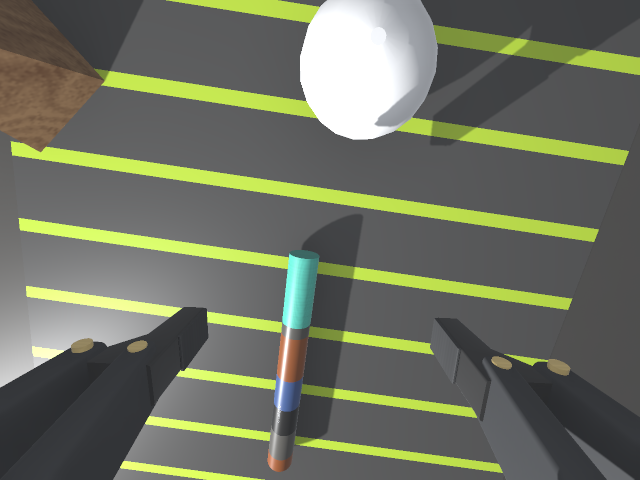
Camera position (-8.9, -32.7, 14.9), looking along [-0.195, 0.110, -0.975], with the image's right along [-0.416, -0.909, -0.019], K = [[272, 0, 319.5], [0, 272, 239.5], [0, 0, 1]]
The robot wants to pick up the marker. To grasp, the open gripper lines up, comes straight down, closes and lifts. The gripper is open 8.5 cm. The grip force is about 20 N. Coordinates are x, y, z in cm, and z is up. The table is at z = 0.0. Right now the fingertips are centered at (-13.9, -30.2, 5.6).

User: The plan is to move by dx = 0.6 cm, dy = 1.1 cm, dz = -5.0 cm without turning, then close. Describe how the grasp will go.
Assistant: It's held firmly, and lifts cleanly.

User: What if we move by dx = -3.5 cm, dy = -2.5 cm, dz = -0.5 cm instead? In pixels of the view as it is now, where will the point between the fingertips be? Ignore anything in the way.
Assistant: (409, 369)

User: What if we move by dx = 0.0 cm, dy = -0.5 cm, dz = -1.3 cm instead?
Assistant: (331, 306)

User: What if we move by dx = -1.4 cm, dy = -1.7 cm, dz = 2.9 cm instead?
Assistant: (393, 401)

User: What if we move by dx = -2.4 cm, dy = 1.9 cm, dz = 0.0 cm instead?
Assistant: (300, 393)

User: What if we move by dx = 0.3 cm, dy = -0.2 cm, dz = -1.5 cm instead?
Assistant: (321, 300)

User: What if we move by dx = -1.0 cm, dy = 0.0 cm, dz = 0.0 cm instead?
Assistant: (330, 349)

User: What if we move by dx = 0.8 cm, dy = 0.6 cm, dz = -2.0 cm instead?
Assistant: (301, 293)
